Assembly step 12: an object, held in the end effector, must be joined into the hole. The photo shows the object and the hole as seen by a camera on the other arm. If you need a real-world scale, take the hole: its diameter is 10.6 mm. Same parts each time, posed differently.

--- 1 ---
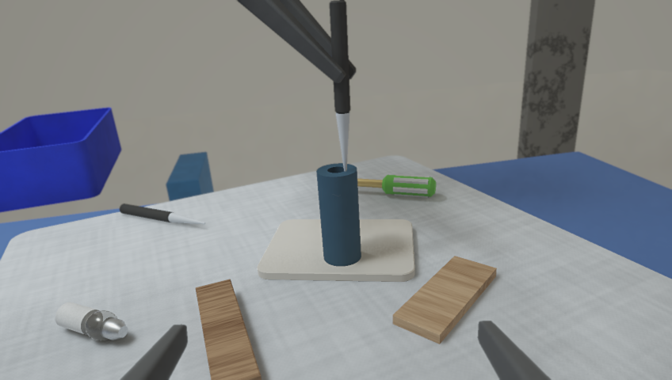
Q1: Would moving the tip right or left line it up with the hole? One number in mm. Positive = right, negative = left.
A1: -4.9

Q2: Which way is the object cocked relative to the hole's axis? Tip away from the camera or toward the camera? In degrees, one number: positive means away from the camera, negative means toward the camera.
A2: 0

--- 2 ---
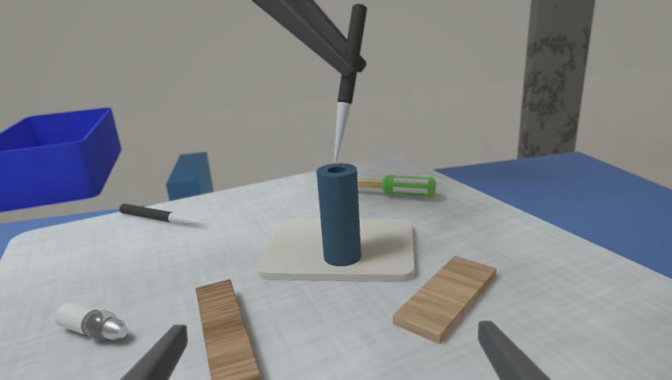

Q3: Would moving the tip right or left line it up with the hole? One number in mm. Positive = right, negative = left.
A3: +0.5

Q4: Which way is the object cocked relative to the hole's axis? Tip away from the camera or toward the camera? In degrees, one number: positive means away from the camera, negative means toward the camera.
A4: -21

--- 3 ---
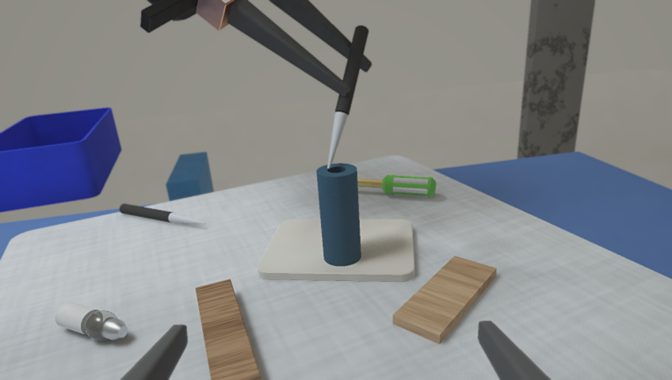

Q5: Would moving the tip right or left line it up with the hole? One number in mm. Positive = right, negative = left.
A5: +4.5

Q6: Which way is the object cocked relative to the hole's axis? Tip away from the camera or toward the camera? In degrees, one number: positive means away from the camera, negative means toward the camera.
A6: -31

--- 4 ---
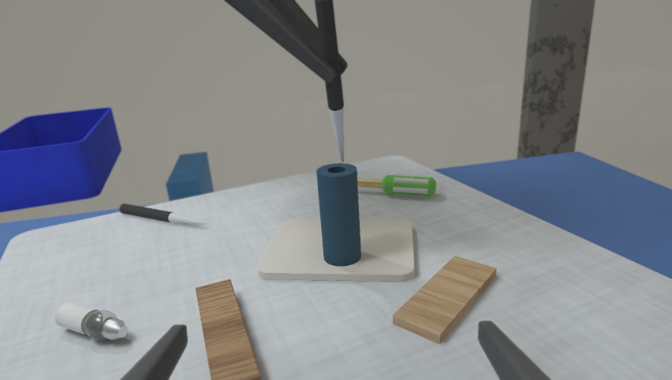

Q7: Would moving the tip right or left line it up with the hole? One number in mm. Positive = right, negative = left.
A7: -3.7

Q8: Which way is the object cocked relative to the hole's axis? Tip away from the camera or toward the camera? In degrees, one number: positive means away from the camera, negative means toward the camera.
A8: +11

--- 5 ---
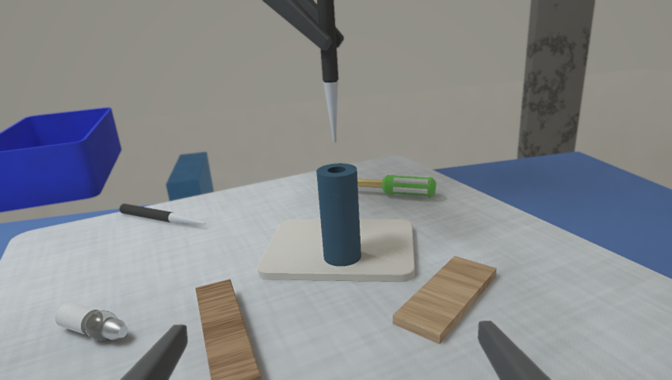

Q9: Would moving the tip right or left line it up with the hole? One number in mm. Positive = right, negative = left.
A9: 0.0

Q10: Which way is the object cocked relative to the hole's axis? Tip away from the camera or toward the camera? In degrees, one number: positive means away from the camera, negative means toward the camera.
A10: 0

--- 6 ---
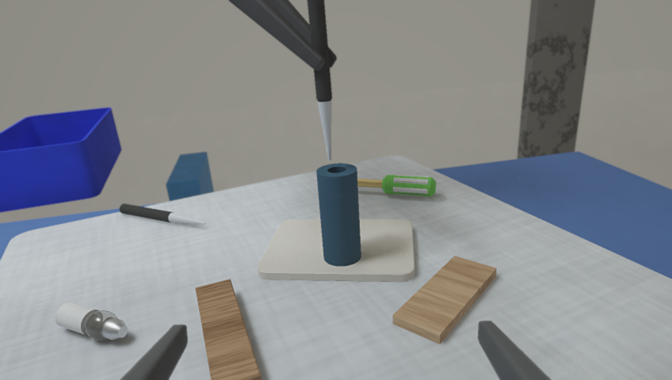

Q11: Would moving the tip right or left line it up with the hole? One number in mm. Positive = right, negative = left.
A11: +3.5

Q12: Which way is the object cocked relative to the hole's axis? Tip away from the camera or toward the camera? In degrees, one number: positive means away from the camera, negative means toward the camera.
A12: -1

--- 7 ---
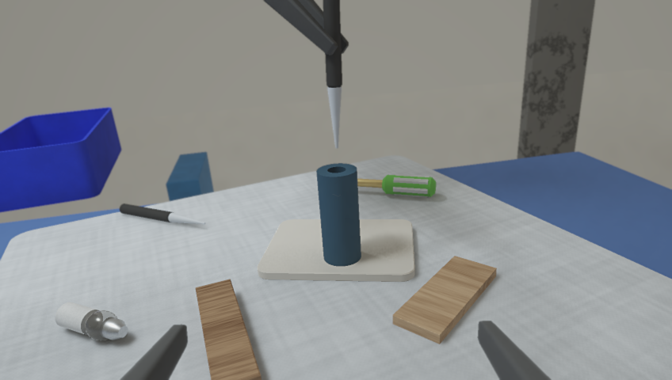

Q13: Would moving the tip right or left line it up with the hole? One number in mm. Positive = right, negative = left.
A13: -0.9

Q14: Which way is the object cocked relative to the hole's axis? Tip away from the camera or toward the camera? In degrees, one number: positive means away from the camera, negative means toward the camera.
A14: -3

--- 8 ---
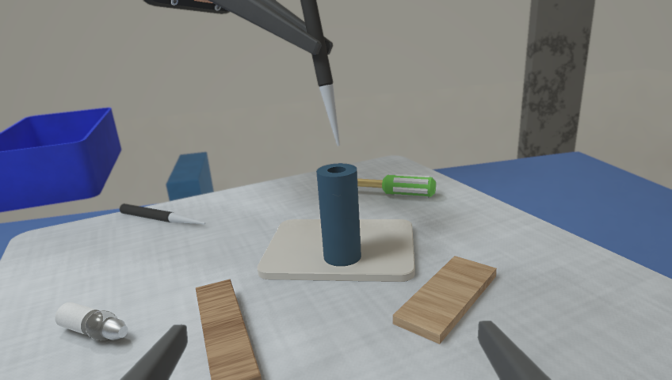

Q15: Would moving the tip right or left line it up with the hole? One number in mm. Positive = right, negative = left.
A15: -1.9

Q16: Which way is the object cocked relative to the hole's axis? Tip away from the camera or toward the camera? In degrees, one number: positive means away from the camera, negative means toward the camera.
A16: -14
